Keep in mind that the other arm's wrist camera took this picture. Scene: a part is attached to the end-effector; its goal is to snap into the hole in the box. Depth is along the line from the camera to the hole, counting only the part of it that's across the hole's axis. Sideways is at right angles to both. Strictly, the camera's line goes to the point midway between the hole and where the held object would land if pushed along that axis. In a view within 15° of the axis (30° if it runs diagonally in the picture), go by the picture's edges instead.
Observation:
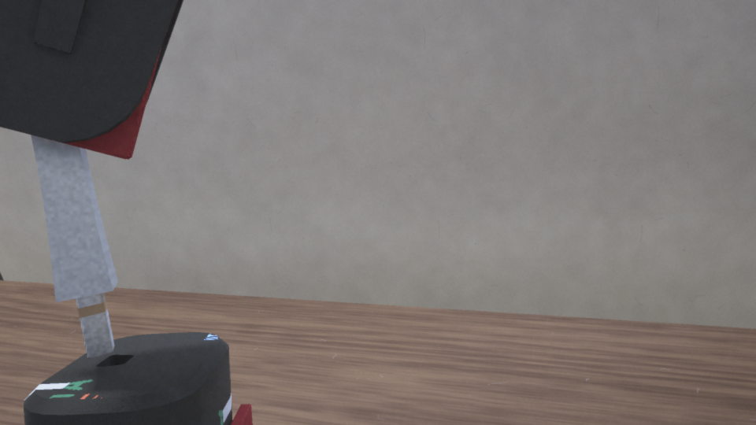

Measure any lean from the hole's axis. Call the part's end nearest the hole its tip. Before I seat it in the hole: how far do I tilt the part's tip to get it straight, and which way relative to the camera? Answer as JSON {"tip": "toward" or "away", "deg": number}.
{"tip": "away", "deg": 3}
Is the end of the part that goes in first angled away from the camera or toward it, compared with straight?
toward
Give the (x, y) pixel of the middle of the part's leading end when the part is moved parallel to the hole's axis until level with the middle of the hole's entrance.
(102, 370)
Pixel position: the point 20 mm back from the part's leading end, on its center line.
(65, 167)
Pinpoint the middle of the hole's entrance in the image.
(116, 360)
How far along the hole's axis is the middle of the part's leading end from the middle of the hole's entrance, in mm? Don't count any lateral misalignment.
2.0 mm
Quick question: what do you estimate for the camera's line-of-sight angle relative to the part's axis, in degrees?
79°
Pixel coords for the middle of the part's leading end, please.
(101, 352)
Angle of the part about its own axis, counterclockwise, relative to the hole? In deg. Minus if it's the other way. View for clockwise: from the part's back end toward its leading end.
19
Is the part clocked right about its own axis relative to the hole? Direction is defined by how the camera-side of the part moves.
yes
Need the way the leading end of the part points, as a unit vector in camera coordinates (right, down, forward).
[0.16, 0.98, 0.06]
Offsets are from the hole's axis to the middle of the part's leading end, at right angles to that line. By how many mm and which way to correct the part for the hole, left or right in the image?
1.4 mm right
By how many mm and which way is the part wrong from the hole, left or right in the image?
1.4 mm left
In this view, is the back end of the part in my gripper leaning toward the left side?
Yes
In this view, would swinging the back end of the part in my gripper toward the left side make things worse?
Yes
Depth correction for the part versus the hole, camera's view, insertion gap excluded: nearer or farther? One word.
farther
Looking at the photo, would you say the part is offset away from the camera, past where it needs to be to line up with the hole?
No
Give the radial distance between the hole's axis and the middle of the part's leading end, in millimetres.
3.5 mm
